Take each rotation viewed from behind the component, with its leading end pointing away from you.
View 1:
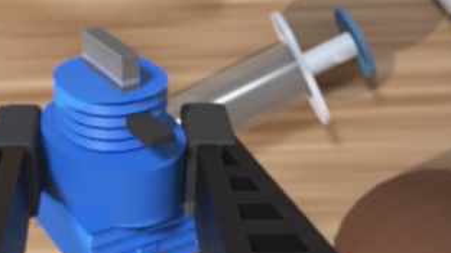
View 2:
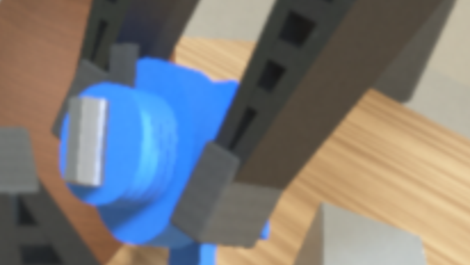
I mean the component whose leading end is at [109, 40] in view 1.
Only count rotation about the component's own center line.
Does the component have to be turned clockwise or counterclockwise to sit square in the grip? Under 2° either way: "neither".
Counterclockwise
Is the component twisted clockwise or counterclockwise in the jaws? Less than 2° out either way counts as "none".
Clockwise
